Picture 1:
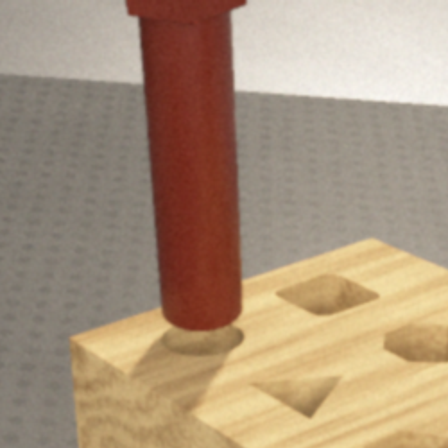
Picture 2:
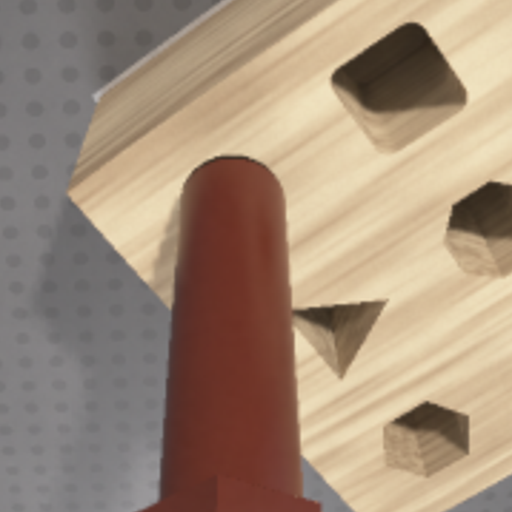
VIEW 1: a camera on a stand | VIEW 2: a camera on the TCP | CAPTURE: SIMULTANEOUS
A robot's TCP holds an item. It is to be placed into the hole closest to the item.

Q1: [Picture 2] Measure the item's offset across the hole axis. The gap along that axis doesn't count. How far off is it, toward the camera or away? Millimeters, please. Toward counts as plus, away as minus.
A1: +3.0 mm
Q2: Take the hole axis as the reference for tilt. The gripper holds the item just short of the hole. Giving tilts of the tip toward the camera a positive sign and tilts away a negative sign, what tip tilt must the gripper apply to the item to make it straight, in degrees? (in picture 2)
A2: -10°
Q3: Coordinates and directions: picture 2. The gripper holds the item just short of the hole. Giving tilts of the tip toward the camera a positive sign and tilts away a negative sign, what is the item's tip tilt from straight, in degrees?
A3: +10°
